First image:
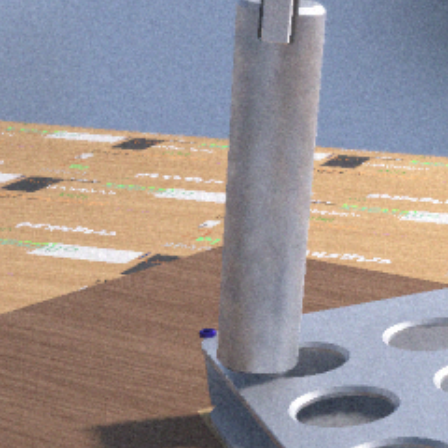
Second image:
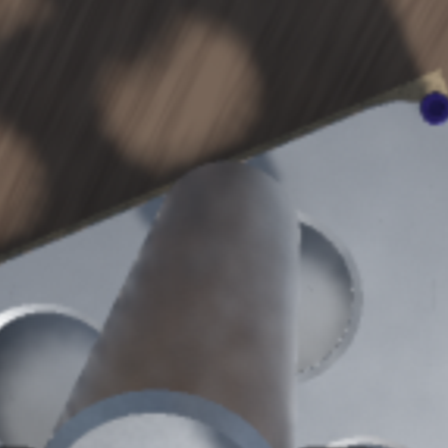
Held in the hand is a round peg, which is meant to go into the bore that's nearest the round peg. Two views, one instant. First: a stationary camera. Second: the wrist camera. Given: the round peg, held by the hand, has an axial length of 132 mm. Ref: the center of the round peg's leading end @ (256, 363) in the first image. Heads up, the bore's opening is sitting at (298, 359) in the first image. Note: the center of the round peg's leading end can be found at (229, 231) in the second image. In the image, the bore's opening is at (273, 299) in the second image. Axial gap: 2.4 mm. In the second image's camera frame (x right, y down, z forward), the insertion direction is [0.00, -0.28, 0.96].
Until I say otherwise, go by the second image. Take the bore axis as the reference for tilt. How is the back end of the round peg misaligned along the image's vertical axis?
Tilted down
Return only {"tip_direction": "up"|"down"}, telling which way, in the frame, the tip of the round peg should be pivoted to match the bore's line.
{"tip_direction": "down"}
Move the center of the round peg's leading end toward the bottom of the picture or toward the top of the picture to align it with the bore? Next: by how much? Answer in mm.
15 mm down
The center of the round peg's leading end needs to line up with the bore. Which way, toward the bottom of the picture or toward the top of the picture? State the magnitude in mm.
15 mm down
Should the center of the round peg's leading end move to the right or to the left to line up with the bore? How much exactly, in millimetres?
9 mm right
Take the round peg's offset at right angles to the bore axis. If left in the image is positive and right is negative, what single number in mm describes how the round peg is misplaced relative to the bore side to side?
+9 mm
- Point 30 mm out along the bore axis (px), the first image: (291, 283)
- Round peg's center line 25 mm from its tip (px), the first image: (261, 300)
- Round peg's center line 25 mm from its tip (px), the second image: (221, 263)
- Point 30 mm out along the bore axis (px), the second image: (268, 319)
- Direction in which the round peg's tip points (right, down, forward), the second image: [0.00, -0.44, 0.90]
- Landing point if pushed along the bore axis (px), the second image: (230, 230)
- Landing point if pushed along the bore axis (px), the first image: (257, 369)
